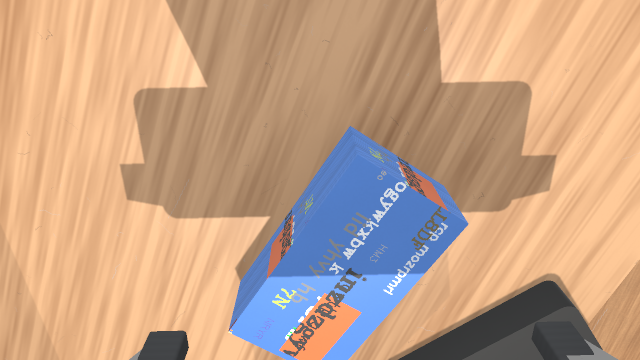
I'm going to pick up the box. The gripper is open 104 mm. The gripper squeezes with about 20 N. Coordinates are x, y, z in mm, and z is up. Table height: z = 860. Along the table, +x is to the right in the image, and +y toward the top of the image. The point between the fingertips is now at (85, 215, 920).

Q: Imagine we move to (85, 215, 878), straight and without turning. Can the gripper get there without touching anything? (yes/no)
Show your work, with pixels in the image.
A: Path of the gripper's tip: (360, 334) to (350, 257)
Height above the table: 60 mm to 18 mm
Nothing is in the way.
Answer: yes

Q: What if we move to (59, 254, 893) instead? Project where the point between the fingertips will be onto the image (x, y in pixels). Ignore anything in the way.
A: (278, 180)
